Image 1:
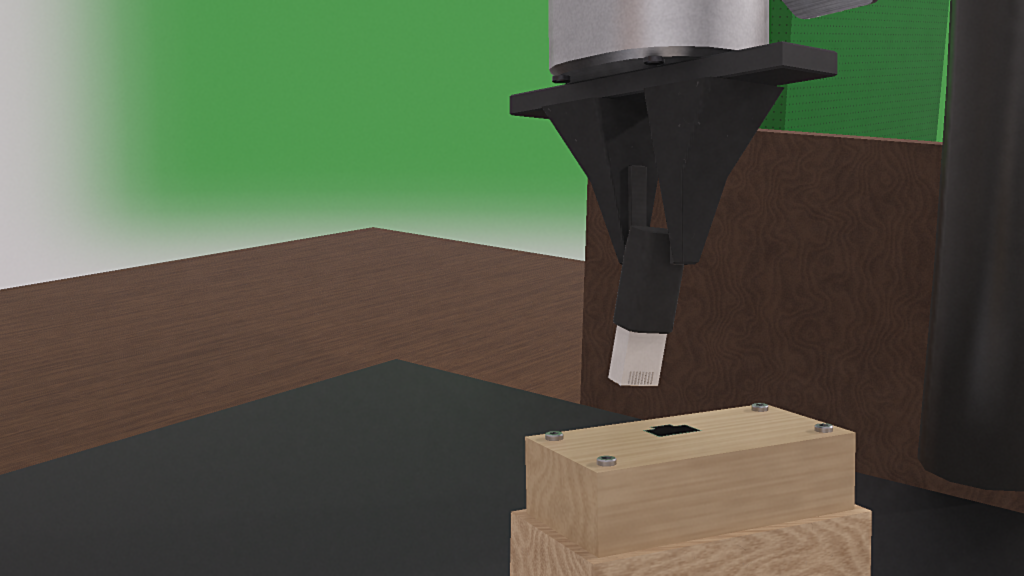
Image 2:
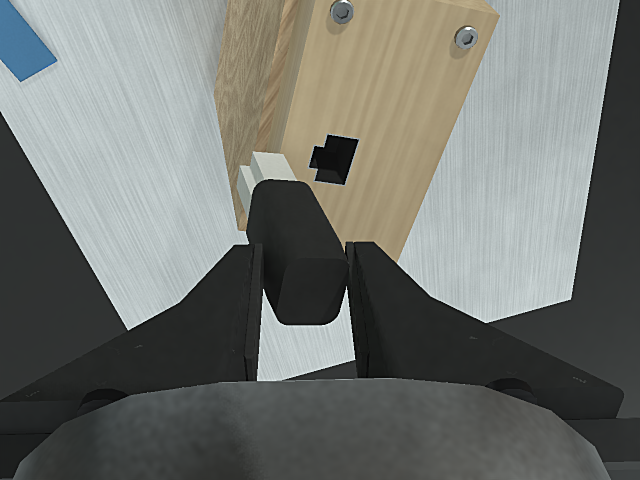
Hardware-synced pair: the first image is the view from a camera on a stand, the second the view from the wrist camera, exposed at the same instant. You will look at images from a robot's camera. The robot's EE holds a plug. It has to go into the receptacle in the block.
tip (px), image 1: (632, 382)
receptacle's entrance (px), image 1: (672, 430)
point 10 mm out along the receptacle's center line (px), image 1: (672, 392)
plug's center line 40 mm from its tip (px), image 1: (657, 235)
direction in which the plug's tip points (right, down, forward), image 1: [-0.15, 0.97, 0.18]
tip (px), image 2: (263, 177)
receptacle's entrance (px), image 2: (336, 160)
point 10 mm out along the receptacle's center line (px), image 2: (342, 184)
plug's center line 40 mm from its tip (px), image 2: (310, 287)
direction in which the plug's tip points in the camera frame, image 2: [-0.25, -0.53, 0.81]
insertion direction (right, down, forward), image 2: [-0.11, -0.62, 0.77]
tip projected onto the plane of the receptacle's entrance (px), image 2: (261, 154)
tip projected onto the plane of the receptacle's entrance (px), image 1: (633, 417)
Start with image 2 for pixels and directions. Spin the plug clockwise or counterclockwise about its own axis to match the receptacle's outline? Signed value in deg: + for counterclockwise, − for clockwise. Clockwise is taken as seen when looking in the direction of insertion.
-1
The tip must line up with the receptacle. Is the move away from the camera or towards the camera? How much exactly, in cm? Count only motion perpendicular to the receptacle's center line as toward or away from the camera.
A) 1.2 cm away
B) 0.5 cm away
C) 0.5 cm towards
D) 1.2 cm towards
B
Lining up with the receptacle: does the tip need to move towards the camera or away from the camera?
away
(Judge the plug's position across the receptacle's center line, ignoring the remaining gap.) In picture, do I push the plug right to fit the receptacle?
Yes
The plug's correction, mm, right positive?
17 mm
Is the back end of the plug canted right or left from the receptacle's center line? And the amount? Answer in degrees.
right, 9 deg
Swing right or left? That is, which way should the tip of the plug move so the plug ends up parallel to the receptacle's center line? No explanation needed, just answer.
right
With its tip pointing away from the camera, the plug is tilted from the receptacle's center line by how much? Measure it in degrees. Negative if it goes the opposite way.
4
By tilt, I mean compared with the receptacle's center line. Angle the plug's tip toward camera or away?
toward
